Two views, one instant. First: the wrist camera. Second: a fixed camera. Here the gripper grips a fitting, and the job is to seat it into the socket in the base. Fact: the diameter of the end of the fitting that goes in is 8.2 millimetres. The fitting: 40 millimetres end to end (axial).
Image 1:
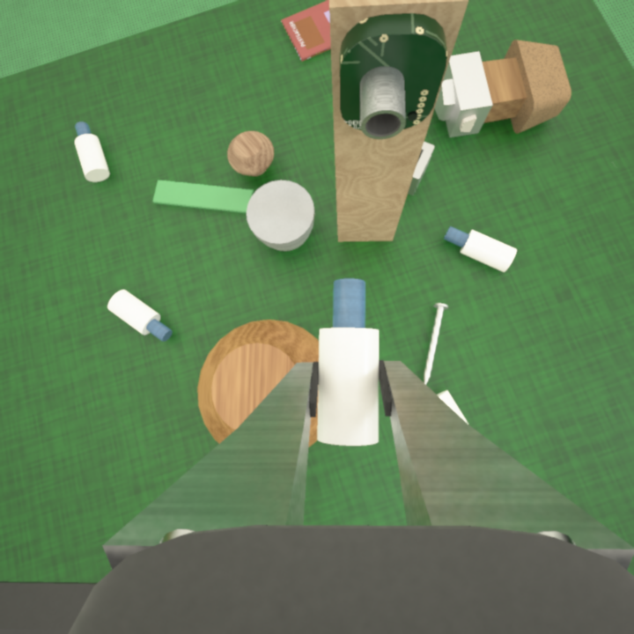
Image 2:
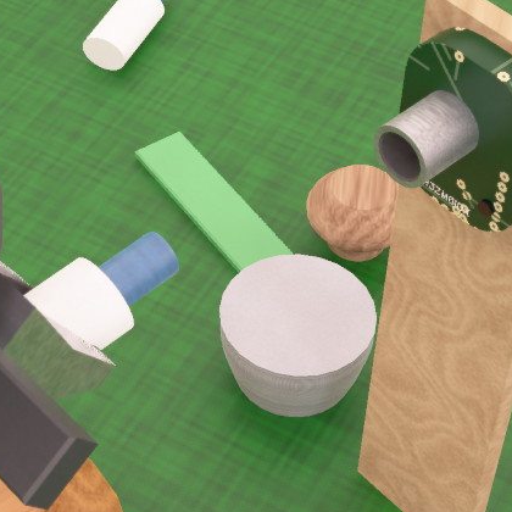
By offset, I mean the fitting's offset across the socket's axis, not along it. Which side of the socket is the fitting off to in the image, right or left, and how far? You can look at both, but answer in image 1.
Left, 9.7 mm
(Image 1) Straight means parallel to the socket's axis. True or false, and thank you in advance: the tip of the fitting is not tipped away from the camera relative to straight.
True
